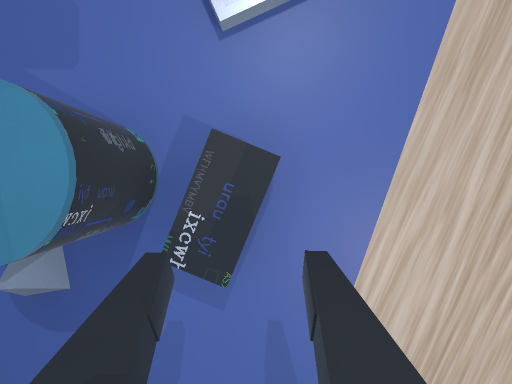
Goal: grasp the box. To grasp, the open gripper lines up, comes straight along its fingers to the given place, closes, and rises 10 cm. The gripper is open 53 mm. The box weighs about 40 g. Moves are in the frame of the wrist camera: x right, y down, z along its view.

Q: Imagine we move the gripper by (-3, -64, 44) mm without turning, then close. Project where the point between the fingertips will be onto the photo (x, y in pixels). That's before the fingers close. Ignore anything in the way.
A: (235, 126)

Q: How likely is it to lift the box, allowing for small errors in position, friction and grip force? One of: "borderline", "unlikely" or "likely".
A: unlikely
